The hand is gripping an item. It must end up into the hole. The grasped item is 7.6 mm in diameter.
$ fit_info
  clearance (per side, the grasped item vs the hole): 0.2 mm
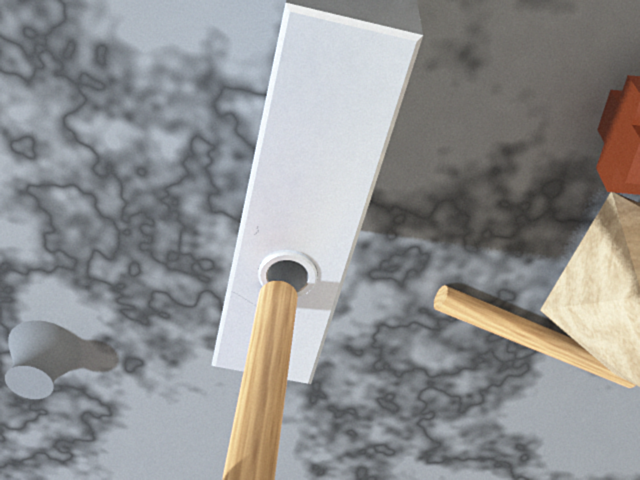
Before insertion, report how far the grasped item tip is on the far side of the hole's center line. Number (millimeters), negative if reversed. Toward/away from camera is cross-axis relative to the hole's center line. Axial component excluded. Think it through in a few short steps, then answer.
Leading end at (278, 296), hole at (287, 277)
Gap along the axis ≈ 0.4 mm
Pushed straight in, it lands at (278, 295)
Its miss has a component of 19.1 px further from the camera
Scale that way ≈ 3.94 px/mm
Offset = 19.1 / 3.94 = 4.8 mm
Answer: 4.8
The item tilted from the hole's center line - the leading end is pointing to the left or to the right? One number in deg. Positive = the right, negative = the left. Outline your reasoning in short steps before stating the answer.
Leading end at (278, 296)
30 mm back along its center line: (260, 406)
If it were straight, that would be at (263, 416)
The difference has a component of 4.1 px to the left
At about 6.13 px/mm, that's 4.1 / 6.13 = 0.7 mm
Its back end leans asin(0.7 / 30) = 1° that way, so its leading end points to the right
Answer: 1
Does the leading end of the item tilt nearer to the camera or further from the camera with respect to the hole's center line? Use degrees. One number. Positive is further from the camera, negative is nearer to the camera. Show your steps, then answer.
Leading end at (278, 296)
30 mm back along its center line: (260, 406)
If it were straight, that would be at (263, 416)
The difference has a component of 8.7 px nearer to the camera
At about 4.09 px/mm, that's 8.7 / 4.09 = 2.1 mm
Its back end leans asin(2.1 / 30) = 4° that way, so its leading end points further from the camera
Answer: 4
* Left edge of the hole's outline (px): (267, 274)
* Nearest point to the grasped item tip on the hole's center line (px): (287, 278)
